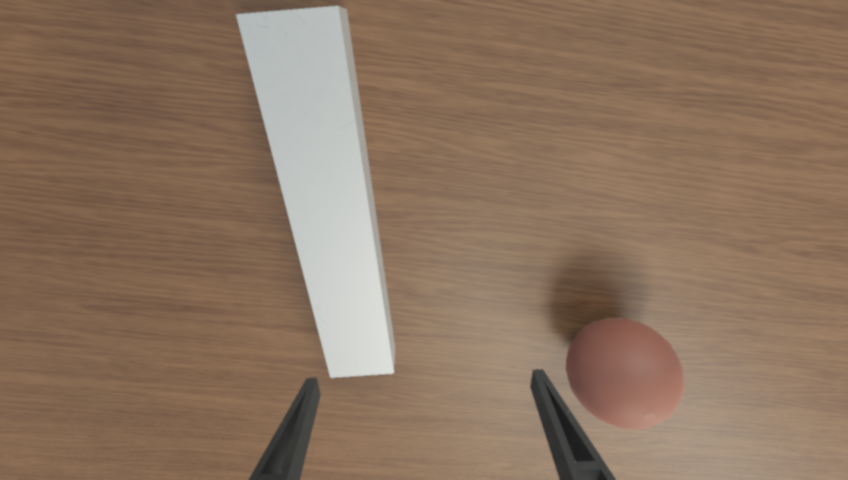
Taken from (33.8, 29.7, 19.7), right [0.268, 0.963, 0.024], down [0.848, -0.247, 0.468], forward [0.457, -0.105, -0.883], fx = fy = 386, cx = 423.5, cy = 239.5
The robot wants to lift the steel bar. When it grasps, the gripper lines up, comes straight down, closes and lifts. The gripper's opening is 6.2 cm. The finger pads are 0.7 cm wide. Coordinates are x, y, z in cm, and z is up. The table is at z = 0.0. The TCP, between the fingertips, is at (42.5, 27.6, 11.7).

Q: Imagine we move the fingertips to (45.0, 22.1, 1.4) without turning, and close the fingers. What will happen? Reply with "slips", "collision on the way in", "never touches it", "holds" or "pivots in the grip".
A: pivots in the grip

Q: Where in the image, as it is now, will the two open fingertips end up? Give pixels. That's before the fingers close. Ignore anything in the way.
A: (285, 290) and (393, 287)

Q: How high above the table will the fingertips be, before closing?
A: 1.4 cm

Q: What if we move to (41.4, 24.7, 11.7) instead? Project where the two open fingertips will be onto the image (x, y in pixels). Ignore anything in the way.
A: (211, 382) and (427, 374)

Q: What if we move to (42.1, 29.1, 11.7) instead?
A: (364, 367) and (582, 359)
